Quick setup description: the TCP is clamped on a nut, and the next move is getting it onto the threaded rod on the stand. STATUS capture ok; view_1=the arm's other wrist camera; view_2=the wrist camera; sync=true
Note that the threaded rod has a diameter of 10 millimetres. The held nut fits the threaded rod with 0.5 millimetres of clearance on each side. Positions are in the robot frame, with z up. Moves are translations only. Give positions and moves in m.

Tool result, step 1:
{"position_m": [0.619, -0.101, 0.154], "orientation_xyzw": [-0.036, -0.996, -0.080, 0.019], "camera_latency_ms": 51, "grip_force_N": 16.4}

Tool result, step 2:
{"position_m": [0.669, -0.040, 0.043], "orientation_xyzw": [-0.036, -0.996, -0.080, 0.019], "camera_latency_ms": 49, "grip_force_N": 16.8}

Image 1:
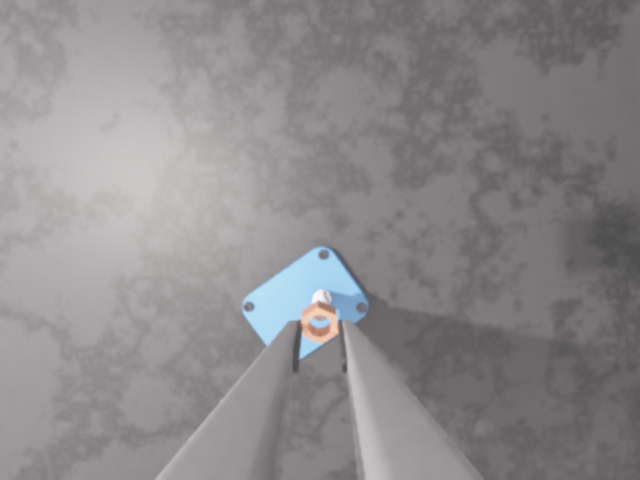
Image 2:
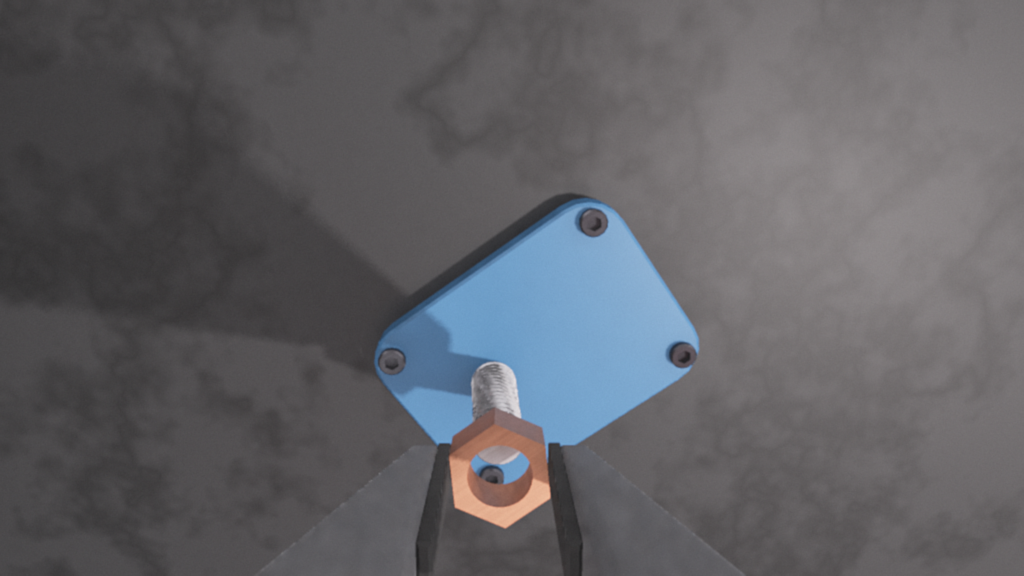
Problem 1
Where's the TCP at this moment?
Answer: [0.669, -0.040, 0.043]
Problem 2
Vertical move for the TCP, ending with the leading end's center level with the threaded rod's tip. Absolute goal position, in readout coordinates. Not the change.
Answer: [0.669, -0.040, 0.037]
